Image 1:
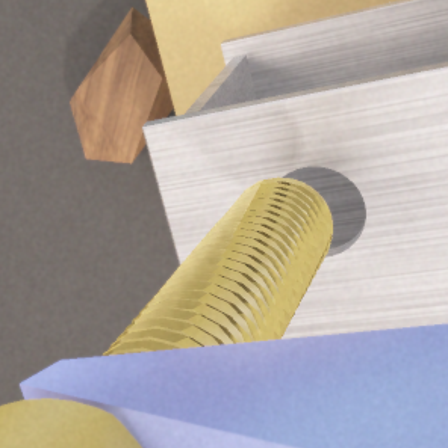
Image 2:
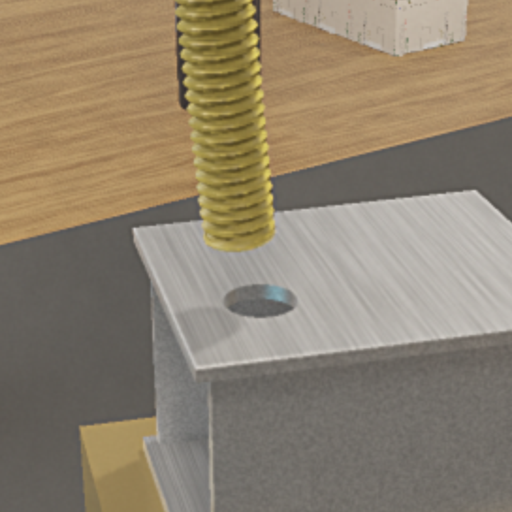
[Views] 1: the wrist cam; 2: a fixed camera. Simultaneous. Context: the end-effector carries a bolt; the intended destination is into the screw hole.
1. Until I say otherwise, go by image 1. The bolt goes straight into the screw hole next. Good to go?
No. Swing the bolt's rear end 3 degrees right and 4 degrees to the far side, pivoting on its leading end. Move the bolt 4 mm right and 3 mm to the far side. Then guide it straight in.
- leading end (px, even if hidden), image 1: [283, 224]
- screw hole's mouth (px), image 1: [315, 213]
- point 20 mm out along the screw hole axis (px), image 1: [295, 261]
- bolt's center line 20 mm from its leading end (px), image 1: [253, 267]
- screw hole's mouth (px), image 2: [260, 300]
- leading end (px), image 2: [239, 237]
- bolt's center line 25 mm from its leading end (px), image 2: [227, 127]
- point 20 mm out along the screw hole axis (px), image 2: [260, 216]
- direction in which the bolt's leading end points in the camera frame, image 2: [0.13, 0.88, 0.46]
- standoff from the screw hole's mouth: 17 mm
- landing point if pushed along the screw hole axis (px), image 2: [240, 306]
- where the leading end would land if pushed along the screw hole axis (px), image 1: [300, 187]
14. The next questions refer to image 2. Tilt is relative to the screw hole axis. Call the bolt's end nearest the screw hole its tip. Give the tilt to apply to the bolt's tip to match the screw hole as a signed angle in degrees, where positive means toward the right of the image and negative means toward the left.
-5°
